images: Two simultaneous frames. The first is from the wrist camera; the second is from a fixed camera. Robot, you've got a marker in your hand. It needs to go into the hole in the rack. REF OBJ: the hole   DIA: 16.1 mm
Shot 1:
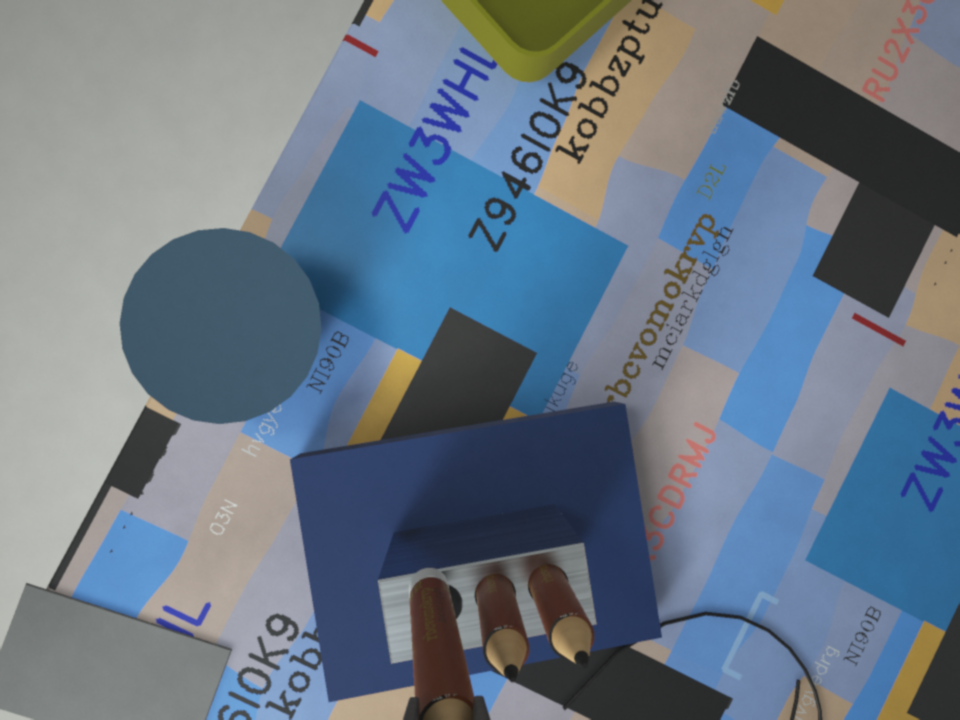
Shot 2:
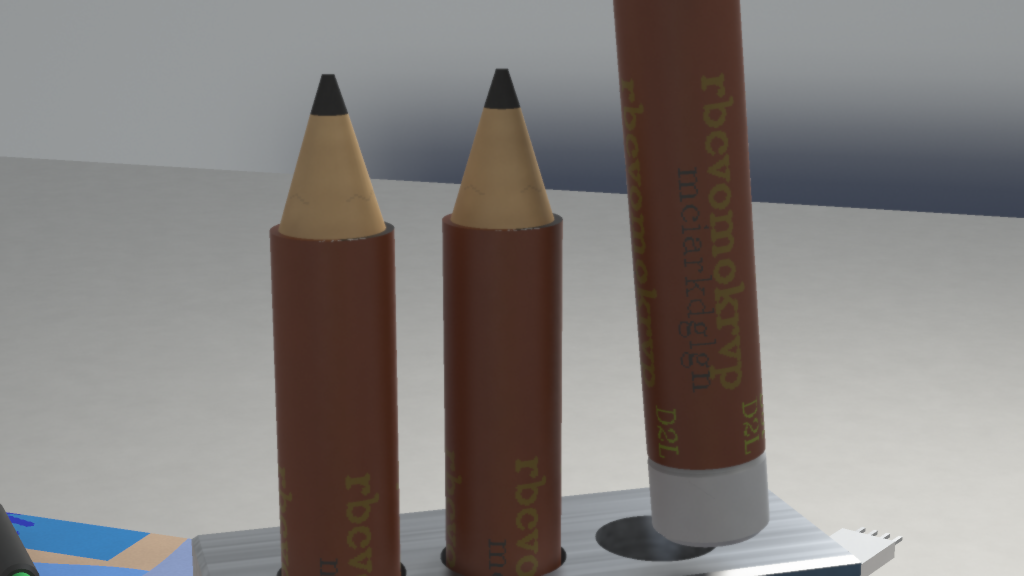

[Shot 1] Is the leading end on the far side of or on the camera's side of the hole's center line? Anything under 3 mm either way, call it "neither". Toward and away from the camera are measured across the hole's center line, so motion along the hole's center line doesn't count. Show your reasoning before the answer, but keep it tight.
Shot 1: leading end at (428, 586), hole at (441, 604)
Shot 2: leading end at (711, 527), hole at (656, 537)
Let g be the gap along the axis, d the offset away from shot 1's camera, and s the offset to the right in shot 1
s ≈ -5.5 mm
In shot 1 it looks -6.3 mm out along the axis: 0.38 g + 0.93 d + 0.03 s = -6.3
In shot 2 it looks 1.5 mm out along the axis: 0.93 g + 0.36 d - 0.06 s = 1.5
Solving: g = 4.5 mm, d = -8.4 mm
Answer: camera's side
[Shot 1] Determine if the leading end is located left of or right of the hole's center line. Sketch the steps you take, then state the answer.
Leading end at (428, 586), hole at (441, 604)
Gap along the axis ≈ 4.6 mm
Pushed straight in, it lands at (428, 582)
Its miss has a component of 14.3 px left
Scale that way ≈ 2.62 px/mm
Offset = 14.3 / 2.62 = 5.5 mm
Answer: left
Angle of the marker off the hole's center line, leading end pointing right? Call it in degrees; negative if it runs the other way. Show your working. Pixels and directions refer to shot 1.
Leading end at (428, 586)
50 mm back along its center line: (437, 651)
If it were straight, that would be at (422, 651)
The difference has a component of 15.3 px right
At about 3.46 px/mm, that's 15.3 / 3.46 = 4.4 mm
Its tail end leans asin(4.4 / 50) = 5° that way, so its leading end points left
Answer: -5
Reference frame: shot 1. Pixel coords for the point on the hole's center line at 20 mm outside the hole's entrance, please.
(441, 627)
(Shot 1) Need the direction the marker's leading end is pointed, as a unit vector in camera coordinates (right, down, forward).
[-0.16, 0.00, 0.99]
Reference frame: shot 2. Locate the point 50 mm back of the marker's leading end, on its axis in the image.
(685, 131)
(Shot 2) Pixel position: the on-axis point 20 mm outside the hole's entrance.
(659, 390)
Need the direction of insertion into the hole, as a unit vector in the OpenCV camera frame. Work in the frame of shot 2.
[0.00, 0.97, 0.23]
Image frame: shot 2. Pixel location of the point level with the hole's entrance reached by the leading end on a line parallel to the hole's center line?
(710, 561)
